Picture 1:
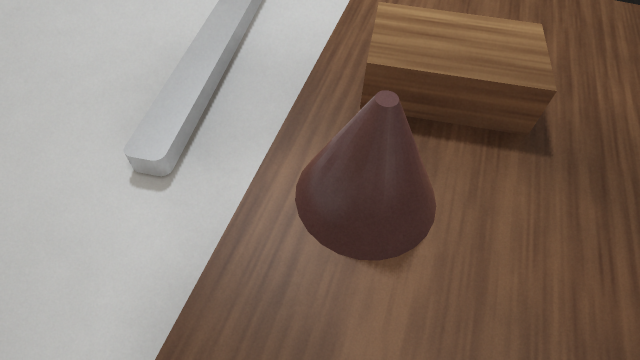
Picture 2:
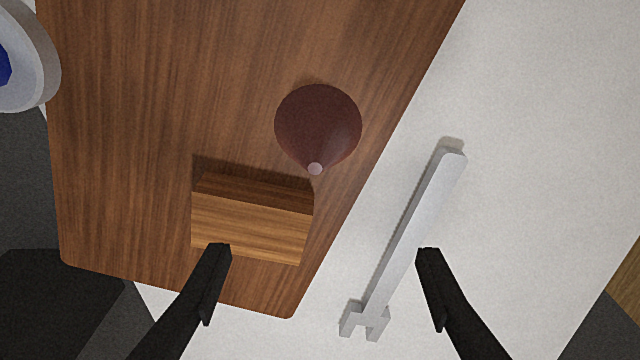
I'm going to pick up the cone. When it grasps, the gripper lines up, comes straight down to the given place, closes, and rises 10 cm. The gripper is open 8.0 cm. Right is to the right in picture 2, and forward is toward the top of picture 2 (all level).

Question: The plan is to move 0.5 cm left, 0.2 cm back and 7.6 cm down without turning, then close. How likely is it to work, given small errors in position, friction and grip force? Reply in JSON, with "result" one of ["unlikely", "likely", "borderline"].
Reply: {"result": "unlikely"}

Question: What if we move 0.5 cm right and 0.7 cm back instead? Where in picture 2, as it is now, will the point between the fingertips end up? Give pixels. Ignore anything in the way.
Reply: (335, 264)

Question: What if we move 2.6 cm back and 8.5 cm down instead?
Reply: (324, 192)
